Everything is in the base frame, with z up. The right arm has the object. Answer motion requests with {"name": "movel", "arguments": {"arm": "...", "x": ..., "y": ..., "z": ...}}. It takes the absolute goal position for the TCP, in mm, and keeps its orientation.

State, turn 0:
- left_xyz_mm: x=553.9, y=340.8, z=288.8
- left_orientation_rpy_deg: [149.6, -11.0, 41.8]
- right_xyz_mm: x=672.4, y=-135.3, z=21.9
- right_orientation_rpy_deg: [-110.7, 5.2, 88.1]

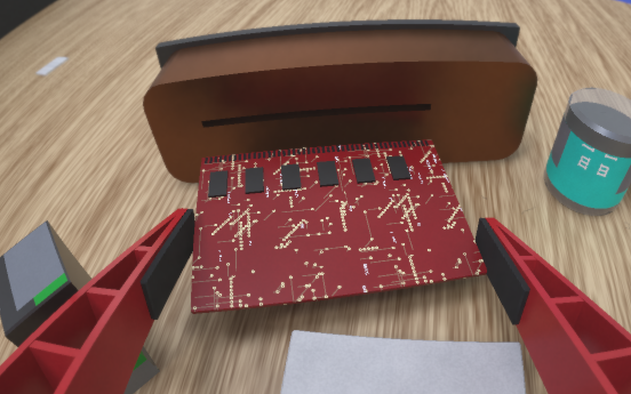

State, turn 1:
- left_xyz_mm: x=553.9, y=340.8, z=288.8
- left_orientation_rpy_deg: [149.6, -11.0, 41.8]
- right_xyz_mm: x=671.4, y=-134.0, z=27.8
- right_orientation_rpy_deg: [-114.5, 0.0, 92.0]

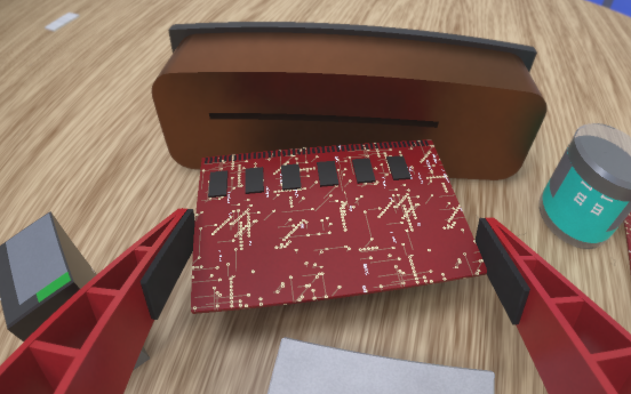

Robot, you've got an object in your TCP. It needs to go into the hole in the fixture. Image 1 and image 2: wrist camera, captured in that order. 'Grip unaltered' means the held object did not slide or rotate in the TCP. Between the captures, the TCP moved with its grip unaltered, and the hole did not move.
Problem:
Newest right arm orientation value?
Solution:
[-114.5, 0.0, 92.0]
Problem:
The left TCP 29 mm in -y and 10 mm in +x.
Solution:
{"name": "movel", "arguments": {"arm": "left", "x": 563.9, "y": 311.8, "z": 288.8}}
